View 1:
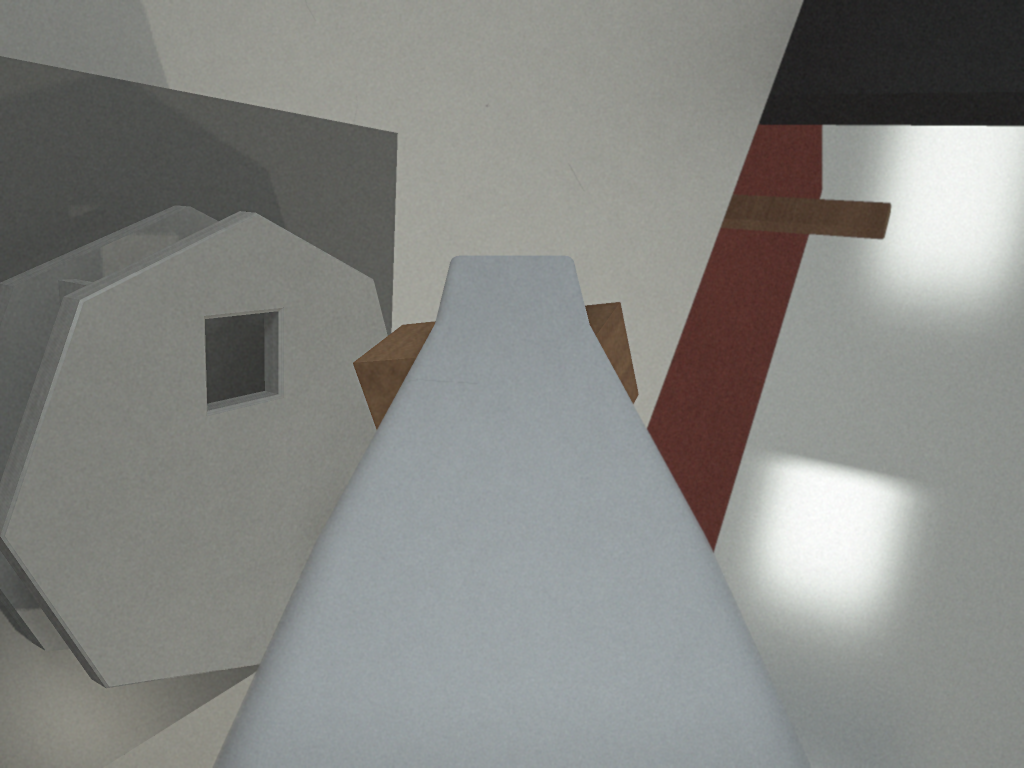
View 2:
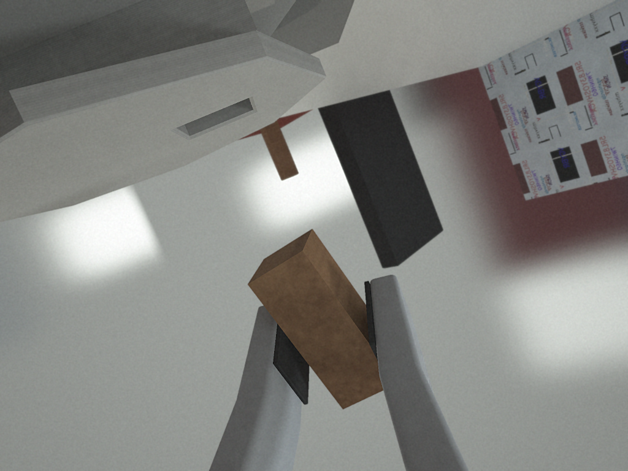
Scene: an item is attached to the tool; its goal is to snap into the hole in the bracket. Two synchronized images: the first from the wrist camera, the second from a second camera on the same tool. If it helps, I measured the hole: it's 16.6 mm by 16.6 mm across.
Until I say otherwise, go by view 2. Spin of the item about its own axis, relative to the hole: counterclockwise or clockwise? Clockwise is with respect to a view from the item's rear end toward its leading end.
Counterclockwise
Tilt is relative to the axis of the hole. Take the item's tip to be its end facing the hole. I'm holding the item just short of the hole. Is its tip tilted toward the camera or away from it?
Toward the camera.
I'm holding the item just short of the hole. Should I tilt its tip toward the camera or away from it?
Away from the camera.
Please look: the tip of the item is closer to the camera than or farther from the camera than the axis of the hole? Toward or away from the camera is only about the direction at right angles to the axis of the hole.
Farther
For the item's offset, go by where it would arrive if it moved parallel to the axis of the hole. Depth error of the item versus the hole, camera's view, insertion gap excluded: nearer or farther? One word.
farther
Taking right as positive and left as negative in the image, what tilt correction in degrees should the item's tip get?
13°
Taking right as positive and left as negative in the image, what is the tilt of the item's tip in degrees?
-13°
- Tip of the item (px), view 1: [393, 385]
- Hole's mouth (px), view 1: [246, 359]
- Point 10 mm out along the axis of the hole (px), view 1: [285, 368]
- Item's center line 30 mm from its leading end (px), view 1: [561, 374]
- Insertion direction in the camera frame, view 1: [-0.86, -0.17, 0.47]
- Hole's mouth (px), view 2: [217, 120]
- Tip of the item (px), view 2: [281, 255]
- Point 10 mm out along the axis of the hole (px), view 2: [235, 162]
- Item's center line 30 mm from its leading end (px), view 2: [351, 351]
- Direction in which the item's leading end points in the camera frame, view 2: [-0.57, -0.80, -0.19]
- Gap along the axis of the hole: 34 mm
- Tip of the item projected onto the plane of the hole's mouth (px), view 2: [222, 119]
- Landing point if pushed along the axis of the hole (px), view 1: [251, 353]
